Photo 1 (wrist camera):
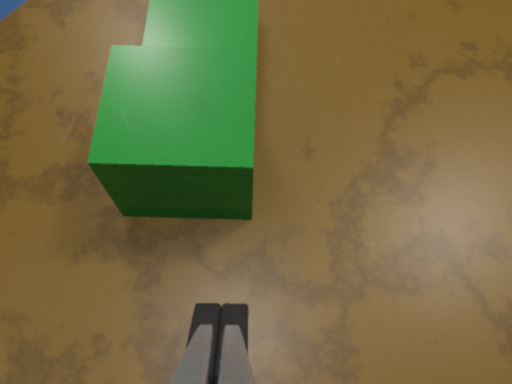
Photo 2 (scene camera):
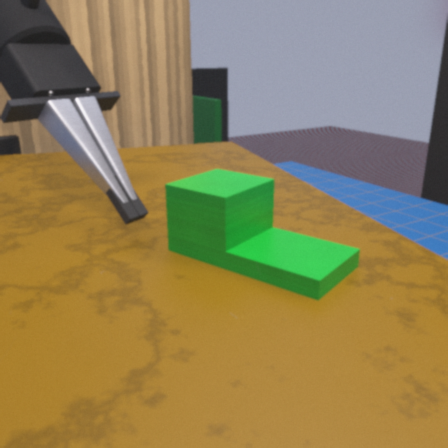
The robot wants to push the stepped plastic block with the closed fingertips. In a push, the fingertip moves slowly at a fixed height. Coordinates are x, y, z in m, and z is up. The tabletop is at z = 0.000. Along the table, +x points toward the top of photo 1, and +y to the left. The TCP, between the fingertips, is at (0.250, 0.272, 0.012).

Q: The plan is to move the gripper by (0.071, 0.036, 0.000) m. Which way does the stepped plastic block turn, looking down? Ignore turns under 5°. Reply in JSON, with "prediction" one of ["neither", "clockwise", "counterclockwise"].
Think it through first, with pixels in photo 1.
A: The push goes from (221, 313) to (143, 145).
In photo 1, it goes mostly up.
The center of mass is at (190, 114). Projected to the push's height, it's at (192, 124).
The push's line passes left of the center of mass.
Pushing up, left of the center of mass, turns it clockwise.
Answer: {"prediction": "clockwise"}

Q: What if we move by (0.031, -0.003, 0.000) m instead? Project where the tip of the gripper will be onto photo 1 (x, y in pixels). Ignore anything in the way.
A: (232, 234)
